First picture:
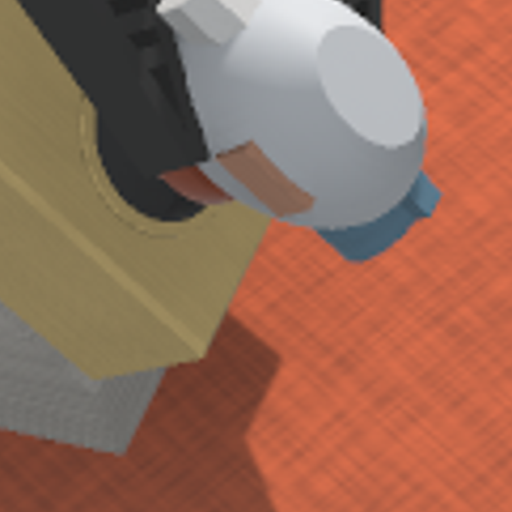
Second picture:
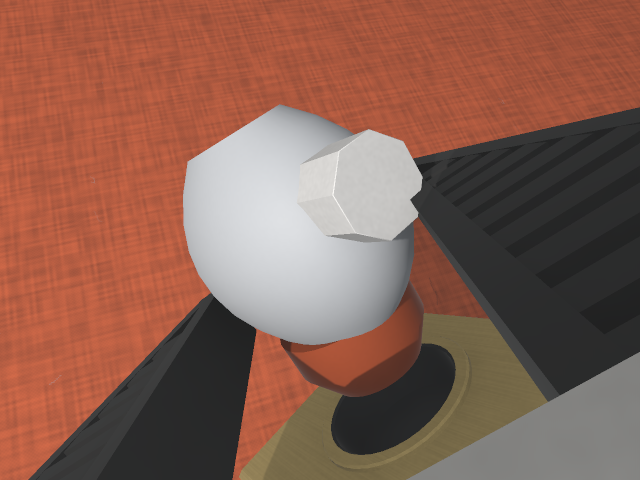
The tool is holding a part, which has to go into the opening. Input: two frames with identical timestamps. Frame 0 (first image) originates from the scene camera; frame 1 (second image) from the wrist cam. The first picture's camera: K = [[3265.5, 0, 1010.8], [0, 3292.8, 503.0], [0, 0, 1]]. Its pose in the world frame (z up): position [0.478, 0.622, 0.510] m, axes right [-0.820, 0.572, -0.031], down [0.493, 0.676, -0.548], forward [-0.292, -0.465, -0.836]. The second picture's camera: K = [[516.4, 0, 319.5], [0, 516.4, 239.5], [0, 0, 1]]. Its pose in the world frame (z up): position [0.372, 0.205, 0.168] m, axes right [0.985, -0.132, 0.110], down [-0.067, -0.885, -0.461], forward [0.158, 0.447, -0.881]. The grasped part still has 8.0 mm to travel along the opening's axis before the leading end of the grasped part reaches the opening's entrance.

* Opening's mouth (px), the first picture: (160, 141)
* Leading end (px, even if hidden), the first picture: (181, 133)
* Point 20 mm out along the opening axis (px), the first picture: (236, 121)
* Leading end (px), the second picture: (377, 361)
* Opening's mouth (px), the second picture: (390, 394)
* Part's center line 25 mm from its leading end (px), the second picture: (311, 258)
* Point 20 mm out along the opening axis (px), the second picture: (334, 320)
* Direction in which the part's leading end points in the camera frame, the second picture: [0.51, 0.82, 0.26]
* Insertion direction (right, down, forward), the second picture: [0.57, 0.78, 0.24]
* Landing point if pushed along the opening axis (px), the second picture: (399, 390)
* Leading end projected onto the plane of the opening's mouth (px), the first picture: (151, 141)
